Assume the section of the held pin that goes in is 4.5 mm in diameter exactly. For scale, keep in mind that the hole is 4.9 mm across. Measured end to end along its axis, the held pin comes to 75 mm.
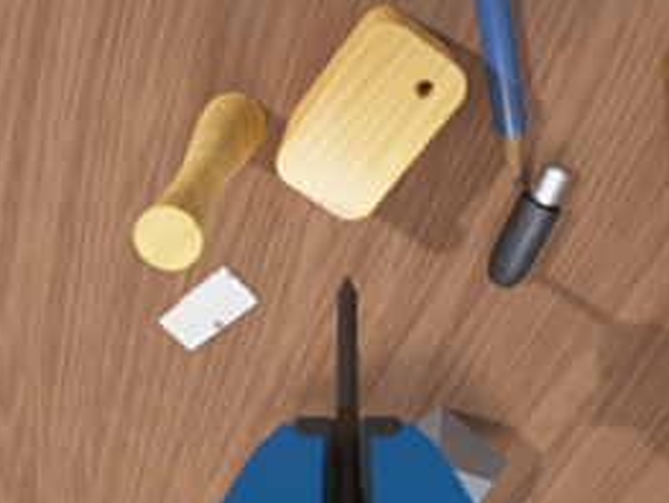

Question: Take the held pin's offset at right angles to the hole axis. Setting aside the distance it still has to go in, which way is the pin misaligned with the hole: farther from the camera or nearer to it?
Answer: Farther
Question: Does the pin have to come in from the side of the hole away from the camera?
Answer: Yes
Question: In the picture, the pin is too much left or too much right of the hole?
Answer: Too much left
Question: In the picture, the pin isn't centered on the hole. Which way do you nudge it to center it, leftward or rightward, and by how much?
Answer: Rightward, 24 mm
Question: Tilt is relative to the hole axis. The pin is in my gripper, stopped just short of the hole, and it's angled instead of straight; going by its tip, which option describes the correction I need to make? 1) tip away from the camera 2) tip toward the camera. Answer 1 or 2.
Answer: 1
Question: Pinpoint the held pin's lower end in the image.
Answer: [347, 276]
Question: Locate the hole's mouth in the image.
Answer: [426, 90]
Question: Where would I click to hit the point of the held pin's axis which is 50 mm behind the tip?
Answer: [347, 428]
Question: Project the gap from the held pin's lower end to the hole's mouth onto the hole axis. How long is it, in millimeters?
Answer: Can't tell exactly when looking along the axis: roughly 27 to 46 mm. A side view would settle it.
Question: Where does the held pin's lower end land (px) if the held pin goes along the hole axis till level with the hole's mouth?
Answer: [349, 219]
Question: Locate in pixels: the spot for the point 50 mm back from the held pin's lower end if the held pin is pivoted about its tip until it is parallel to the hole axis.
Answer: [341, 415]
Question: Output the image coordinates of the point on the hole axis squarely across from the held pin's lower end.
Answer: [439, 125]
